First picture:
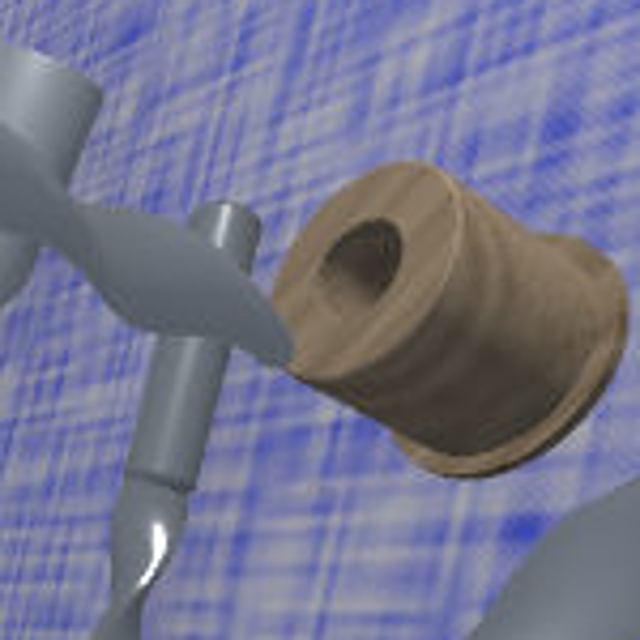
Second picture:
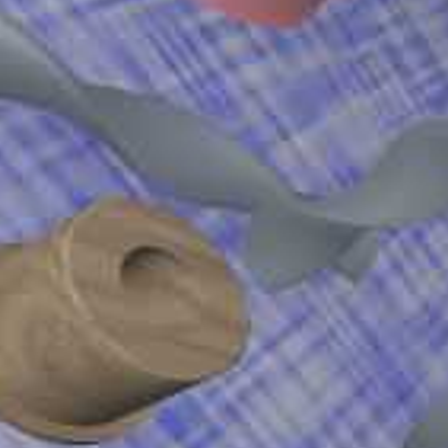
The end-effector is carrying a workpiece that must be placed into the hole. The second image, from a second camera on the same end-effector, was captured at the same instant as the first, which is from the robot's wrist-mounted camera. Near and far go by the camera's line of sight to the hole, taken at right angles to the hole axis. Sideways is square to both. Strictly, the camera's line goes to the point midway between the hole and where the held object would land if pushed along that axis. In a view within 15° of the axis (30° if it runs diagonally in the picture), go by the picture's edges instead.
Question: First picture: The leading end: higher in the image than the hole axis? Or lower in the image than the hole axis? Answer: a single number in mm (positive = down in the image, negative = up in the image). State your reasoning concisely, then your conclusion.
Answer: Leading end at x=268, y=337, hole at x=355, y=271
Gap along the axis ≈ 7.0 mm
Pushed straight in, it lands at x=316, y=363
Its miss has a component of 98.9 px down in the image
Scale that way ≈ 11.18 px/mm
Offset = 98.9 / 11.18 = 8.8 mm
Answer: 8.8
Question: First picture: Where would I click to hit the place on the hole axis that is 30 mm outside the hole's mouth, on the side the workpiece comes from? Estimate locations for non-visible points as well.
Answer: x=129, y=135
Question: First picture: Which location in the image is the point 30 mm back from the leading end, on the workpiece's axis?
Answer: x=27, y=206
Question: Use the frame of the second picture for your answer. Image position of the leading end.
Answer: x=260, y=255
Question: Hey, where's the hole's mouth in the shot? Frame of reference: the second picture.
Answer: x=165, y=290
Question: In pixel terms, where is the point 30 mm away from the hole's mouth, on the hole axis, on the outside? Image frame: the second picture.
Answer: x=334, y=202
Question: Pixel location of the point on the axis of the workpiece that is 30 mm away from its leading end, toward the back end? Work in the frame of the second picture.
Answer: x=432, y=168
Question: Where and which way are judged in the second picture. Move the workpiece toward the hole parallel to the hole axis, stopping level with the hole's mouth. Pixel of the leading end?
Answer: x=225, y=273
